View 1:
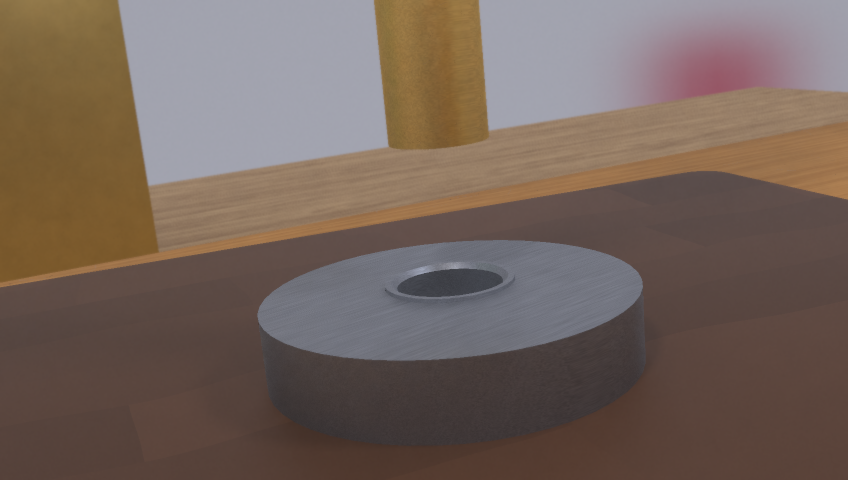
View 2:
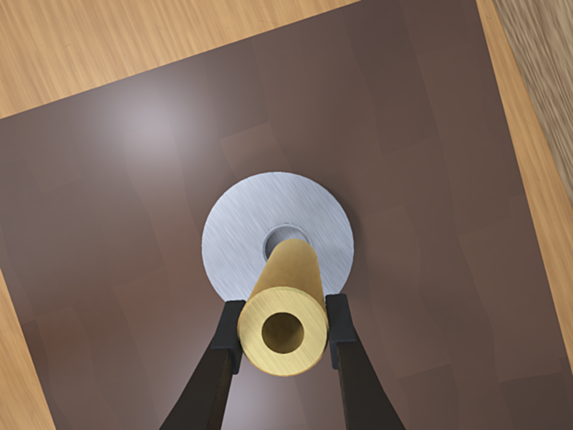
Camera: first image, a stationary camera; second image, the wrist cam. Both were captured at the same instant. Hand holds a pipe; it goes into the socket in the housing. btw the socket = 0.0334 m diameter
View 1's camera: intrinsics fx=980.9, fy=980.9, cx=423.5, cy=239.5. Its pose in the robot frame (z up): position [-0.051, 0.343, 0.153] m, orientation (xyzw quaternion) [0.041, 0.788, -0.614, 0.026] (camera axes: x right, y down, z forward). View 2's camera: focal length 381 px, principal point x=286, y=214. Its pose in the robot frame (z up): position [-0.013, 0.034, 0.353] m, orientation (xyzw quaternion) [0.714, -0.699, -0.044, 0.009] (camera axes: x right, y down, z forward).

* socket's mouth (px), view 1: x=449, y=278
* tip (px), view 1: x=438, y=140
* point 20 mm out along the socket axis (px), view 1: x=444, y=216
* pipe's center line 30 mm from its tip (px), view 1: x=429, y=42
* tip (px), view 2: x=293, y=262
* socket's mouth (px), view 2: x=286, y=250
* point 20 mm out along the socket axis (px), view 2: x=285, y=255
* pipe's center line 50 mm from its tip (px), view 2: x=290, y=281
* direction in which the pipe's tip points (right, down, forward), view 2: [0.05, -0.07, 1.00]
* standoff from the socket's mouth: 42.6 mm
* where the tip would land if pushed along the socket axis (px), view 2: x=295, y=251
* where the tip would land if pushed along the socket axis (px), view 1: x=450, y=272

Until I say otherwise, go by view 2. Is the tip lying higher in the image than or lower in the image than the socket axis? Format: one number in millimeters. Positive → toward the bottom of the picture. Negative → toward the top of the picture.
0.7

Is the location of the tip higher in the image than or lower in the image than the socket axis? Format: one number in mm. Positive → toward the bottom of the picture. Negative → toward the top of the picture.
0.7

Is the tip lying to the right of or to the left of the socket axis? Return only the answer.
right

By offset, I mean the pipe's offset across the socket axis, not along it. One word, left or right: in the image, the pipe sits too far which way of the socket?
right

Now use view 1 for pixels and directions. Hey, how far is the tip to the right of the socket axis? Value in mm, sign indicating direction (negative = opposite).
0.4
